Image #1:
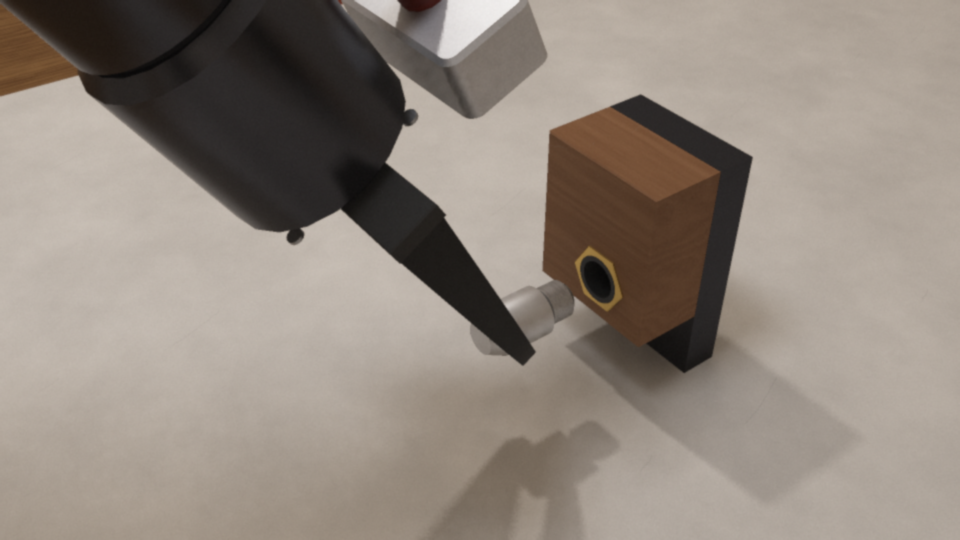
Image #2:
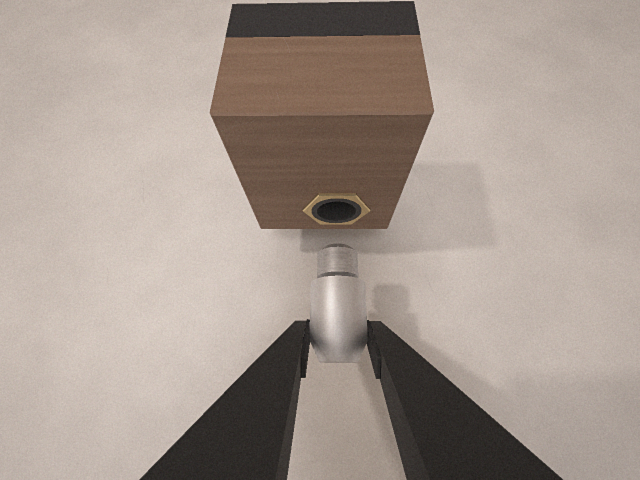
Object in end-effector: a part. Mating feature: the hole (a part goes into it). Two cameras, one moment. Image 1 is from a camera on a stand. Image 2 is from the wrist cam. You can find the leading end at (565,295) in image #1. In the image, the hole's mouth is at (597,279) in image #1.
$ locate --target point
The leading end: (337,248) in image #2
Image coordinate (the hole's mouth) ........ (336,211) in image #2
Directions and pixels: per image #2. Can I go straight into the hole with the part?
Yes. It's lined up and straight, so push it straight in.
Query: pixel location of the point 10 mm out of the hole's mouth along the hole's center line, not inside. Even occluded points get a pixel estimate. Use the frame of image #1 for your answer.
(578,289)
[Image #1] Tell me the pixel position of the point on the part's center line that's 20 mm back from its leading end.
(525,316)
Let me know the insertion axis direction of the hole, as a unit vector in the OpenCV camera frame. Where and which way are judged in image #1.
[0.81, -0.37, 0.46]
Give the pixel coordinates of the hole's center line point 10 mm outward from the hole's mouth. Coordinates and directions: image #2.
(336,233)
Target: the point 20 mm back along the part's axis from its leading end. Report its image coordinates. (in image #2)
(338,299)
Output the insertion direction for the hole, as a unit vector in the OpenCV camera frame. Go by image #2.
[0.01, -0.91, 0.41]
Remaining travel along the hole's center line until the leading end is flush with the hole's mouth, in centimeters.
1.66 cm
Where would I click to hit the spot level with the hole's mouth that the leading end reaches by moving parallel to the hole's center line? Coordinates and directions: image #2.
(337,211)
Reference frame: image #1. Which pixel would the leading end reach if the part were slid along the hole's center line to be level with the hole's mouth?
(597,279)
